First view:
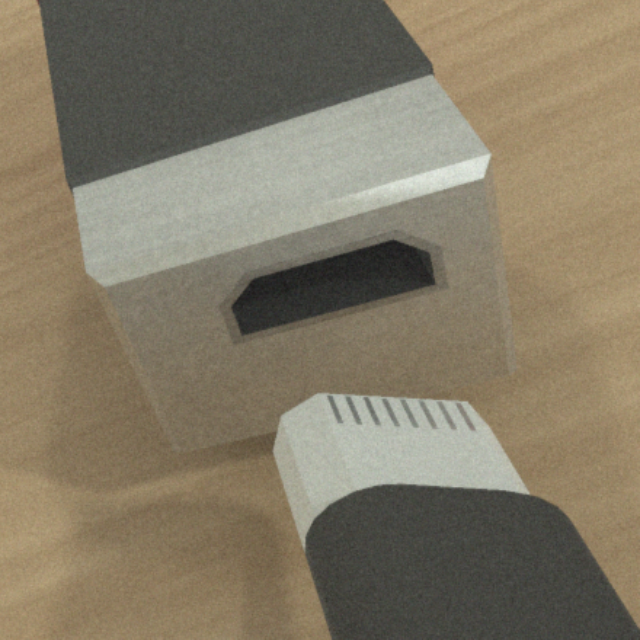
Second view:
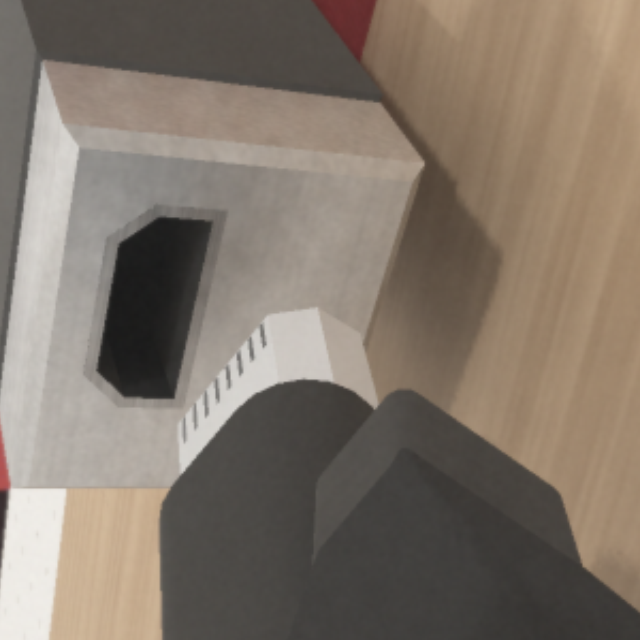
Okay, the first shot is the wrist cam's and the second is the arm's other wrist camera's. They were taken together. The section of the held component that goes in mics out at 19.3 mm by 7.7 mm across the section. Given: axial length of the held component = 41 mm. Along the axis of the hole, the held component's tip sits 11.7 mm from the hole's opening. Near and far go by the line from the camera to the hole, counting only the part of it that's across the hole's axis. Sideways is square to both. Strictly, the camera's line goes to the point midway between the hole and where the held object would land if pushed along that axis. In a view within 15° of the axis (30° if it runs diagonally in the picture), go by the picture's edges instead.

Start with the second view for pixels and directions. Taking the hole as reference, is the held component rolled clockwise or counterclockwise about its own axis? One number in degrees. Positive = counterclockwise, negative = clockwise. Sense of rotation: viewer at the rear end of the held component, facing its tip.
-24
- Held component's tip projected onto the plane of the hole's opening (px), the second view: (227, 316)
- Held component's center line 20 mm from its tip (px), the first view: (472, 620)
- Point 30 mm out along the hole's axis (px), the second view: (224, 527)
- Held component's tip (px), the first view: (382, 426)

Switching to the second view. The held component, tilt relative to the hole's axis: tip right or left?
Right

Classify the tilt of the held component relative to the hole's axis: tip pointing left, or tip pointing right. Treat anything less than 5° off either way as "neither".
Right
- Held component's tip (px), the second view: (257, 389)

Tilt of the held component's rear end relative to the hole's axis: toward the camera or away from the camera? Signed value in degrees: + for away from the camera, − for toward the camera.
-5

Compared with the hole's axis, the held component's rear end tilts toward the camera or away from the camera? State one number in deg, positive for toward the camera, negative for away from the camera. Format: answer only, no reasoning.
5

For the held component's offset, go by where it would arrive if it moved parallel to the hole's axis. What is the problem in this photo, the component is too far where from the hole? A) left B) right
B
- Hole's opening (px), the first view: (329, 285)

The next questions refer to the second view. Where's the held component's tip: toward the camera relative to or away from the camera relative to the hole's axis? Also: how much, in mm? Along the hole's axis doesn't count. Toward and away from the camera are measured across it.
Away, 4 mm

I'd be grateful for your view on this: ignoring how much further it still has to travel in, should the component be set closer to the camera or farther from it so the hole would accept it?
closer
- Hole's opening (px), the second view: (150, 311)
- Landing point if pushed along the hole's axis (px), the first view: (341, 330)
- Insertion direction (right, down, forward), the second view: [-0.30, -0.61, 0.74]
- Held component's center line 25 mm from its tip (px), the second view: (284, 584)
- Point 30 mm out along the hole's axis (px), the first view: (458, 577)

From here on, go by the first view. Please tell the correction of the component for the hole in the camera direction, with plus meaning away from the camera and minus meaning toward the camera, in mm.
-7 mm
